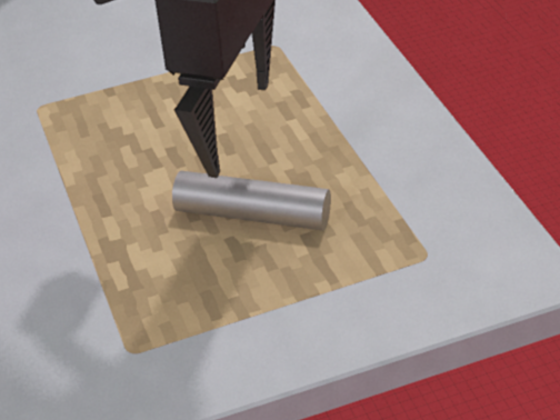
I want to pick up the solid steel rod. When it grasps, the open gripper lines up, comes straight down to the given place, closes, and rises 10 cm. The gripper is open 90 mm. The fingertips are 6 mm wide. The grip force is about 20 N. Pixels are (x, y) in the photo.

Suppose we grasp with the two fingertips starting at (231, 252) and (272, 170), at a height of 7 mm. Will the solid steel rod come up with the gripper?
Yes
